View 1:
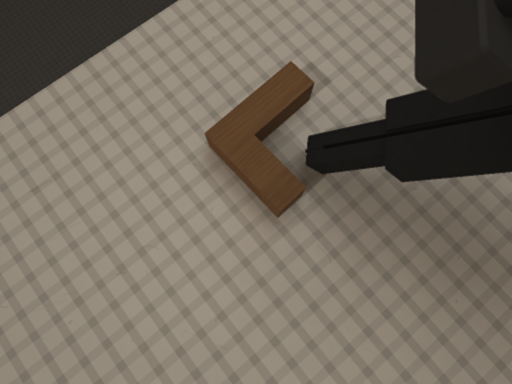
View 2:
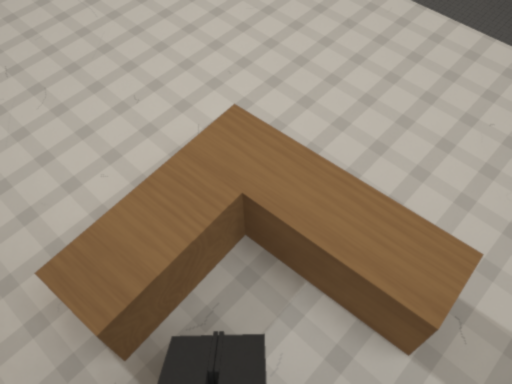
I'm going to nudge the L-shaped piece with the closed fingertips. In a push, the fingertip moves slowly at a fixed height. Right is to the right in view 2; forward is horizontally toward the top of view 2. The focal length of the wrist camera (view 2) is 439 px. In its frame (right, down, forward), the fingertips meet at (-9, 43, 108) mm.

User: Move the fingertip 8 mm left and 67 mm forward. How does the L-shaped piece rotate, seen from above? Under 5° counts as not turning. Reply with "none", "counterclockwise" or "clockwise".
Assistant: clockwise

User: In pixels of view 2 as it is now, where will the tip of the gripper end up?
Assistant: (205, 155)

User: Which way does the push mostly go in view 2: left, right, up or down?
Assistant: up
